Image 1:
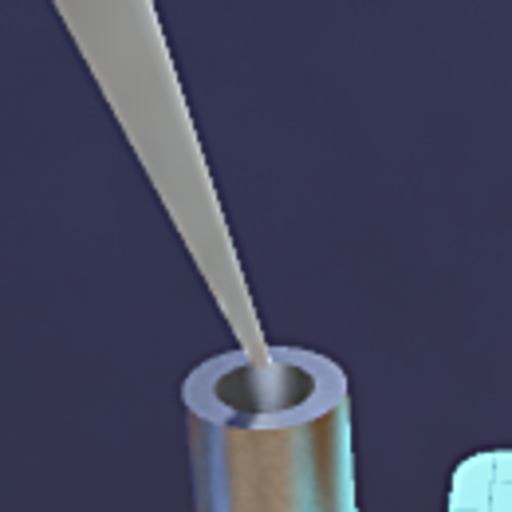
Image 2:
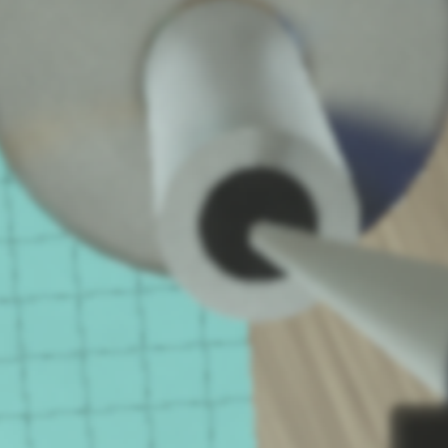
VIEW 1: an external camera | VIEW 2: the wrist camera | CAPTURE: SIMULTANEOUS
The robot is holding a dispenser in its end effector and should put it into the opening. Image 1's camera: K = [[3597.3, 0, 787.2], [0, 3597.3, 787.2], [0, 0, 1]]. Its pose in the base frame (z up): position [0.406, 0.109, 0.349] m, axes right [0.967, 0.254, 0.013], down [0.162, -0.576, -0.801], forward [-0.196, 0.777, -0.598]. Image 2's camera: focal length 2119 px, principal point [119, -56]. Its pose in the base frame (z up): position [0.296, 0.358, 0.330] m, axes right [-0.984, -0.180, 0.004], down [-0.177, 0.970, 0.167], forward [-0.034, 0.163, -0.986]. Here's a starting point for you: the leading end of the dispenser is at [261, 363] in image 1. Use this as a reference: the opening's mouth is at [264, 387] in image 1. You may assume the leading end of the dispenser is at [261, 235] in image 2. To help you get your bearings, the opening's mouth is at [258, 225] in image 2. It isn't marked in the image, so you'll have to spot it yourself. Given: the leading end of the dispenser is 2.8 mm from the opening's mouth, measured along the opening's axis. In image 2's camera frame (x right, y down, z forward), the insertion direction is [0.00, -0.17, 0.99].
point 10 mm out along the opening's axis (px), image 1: [257, 301]
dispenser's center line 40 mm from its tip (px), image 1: [119, 37]
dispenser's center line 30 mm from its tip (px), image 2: [398, 301]
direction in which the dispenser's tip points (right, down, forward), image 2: [-0.25, -0.02, 0.97]
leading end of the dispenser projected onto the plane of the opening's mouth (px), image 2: [259, 225]
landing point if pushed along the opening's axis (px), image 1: [264, 387]

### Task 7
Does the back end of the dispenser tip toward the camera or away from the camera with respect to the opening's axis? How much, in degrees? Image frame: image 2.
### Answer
toward, 5 degrees

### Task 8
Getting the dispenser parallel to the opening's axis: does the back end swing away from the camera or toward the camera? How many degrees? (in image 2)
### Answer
away, 5 degrees

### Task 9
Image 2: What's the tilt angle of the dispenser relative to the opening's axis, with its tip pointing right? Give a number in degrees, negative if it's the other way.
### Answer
-16

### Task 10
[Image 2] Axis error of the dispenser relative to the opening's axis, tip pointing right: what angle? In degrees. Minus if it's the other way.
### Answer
-16

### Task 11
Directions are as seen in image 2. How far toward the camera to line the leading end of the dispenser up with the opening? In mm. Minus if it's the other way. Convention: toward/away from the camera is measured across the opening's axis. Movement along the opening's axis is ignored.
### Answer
0.0

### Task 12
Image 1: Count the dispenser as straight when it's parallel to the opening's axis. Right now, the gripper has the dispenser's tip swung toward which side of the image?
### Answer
Right

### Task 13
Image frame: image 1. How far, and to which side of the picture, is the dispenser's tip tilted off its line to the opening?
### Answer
16° to the right
